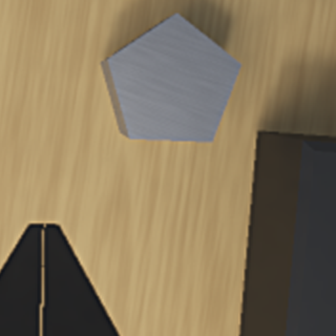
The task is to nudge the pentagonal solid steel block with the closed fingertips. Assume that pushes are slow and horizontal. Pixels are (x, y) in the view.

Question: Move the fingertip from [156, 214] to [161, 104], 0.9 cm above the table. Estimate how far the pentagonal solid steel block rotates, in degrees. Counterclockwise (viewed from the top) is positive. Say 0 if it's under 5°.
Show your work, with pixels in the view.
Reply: In the view, it goes mostly up.
The center of mass is at [165, 83].
The push's line passes through the center of mass.
Pushing up, through the center of mass, slides it with almost no turn.
Answer: 0
